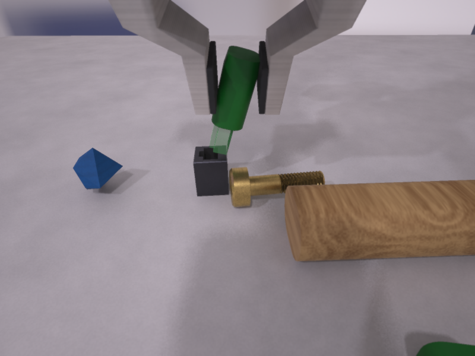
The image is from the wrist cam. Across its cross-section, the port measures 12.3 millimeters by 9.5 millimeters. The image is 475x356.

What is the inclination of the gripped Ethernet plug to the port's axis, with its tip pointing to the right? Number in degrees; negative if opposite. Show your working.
Tip at (220,147)
30 mm back along its center line: (235,89)
If it were straight, that would be at (216,85)
The difference has a component of 17.6 px to the right
At about 2.33 px/mm, that's 17.6 / 2.33 = 7.6 mm
Its top leans asin(7.6 / 30) = 15° that way, so its tip points to the left
Answer: -15
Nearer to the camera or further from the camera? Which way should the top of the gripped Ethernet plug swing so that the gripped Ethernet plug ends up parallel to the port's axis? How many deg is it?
further, 8 degrees
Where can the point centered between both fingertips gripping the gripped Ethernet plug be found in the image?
(237,98)
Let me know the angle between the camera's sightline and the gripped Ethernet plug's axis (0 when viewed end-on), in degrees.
57 degrees
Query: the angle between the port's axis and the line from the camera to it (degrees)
62 degrees
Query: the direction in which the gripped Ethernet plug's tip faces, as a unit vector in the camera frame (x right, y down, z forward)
[-0.24, 0.75, 0.62]
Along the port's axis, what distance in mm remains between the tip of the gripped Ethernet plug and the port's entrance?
4.4 mm
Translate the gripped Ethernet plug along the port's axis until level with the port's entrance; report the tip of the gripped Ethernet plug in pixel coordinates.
(220,155)
